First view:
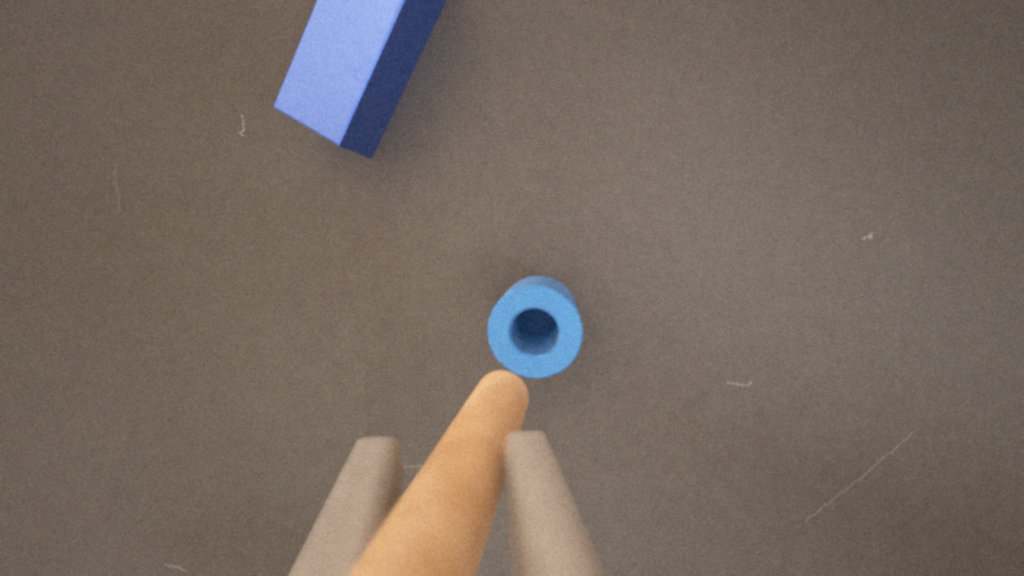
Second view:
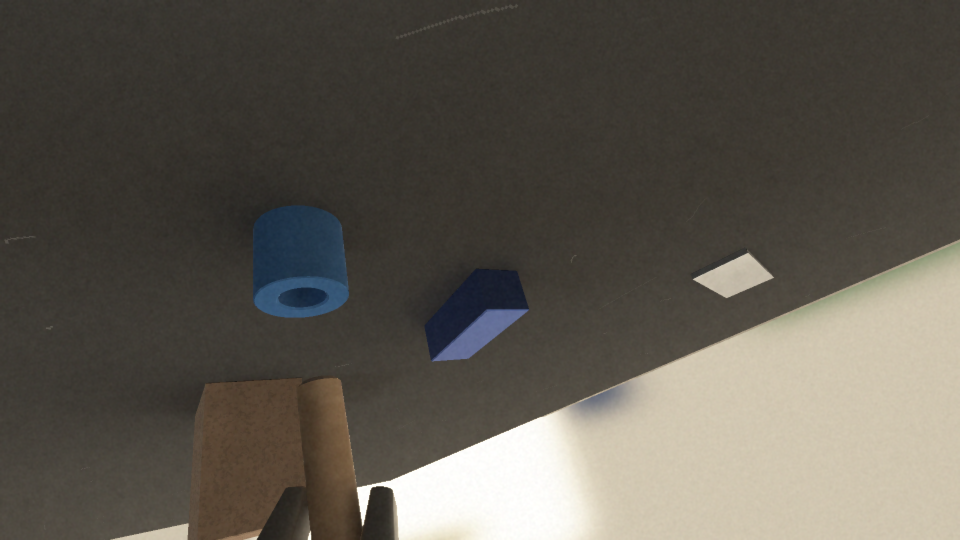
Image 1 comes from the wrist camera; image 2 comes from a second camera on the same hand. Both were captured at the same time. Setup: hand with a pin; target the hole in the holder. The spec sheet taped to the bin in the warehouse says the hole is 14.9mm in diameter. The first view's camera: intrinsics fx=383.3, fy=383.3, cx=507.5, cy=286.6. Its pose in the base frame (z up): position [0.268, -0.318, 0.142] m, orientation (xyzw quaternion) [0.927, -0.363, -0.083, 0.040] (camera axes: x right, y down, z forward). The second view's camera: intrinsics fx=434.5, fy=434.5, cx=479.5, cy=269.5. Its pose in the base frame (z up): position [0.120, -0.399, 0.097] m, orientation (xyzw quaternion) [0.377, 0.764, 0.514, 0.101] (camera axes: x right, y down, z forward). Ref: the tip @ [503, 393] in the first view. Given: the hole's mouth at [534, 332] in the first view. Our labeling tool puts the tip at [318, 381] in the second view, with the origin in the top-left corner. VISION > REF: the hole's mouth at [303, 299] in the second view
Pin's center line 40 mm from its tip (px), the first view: [445, 515]
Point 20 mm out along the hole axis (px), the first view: [529, 352]
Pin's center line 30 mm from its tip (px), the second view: [332, 494]
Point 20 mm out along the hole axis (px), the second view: [306, 357]
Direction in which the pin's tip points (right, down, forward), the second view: [-0.29, -0.85, 0.44]
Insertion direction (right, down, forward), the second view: [-0.23, -0.86, 0.45]
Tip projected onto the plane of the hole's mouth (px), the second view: [312, 287]
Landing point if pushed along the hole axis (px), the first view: [516, 353]
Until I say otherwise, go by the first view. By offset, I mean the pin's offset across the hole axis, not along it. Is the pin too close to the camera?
No.
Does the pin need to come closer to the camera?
Yes.
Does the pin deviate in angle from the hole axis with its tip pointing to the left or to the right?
Right
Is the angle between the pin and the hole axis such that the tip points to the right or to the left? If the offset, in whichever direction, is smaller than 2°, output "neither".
Right
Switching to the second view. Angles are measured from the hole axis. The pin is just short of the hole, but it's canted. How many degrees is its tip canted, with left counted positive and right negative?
+3°
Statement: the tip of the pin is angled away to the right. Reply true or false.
false
